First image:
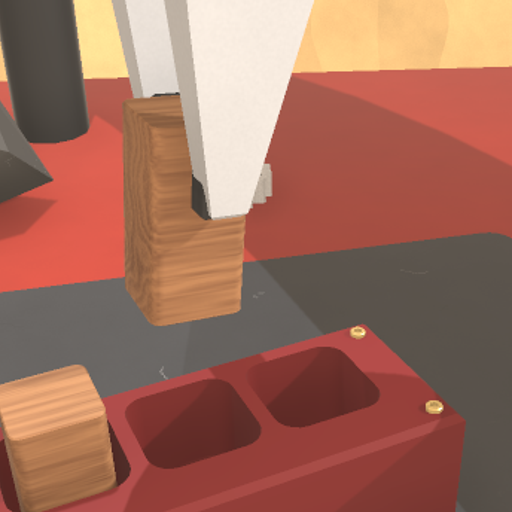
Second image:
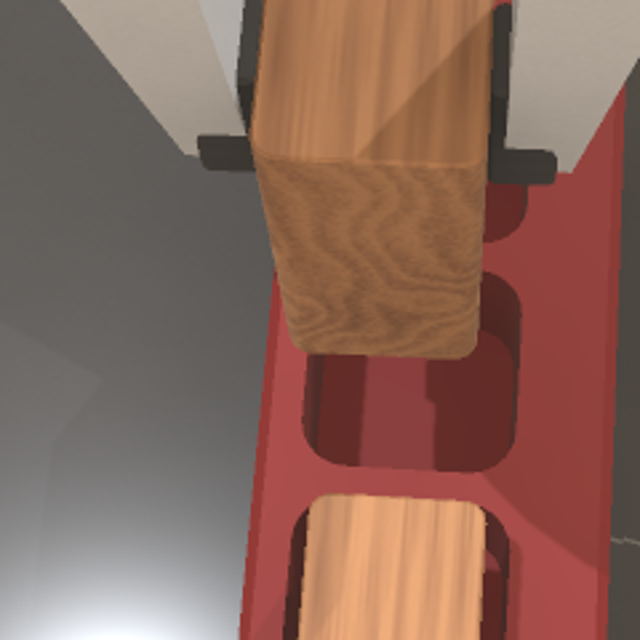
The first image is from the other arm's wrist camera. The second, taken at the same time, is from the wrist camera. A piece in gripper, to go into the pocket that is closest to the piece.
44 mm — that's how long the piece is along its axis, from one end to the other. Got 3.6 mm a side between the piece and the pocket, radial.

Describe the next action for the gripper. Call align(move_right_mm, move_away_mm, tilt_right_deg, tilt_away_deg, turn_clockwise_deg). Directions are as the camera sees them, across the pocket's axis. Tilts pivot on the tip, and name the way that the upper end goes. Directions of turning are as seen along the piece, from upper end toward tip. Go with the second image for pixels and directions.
align(2.4, -1.3, 0, -6, 1)
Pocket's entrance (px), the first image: (191, 420)
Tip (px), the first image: (181, 298)
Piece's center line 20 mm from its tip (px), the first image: (183, 216)
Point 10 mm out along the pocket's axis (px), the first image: (189, 387)
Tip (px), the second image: (387, 272)
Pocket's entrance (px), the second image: (413, 366)
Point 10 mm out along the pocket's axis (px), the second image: (412, 343)
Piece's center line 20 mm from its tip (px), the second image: (382, 187)
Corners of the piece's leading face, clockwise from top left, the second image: (302, 186), (483, 195), (476, 361), (287, 353)
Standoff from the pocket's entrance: 33.2 mm
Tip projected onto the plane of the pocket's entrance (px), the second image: (394, 358)
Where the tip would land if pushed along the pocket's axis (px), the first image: (191, 413)
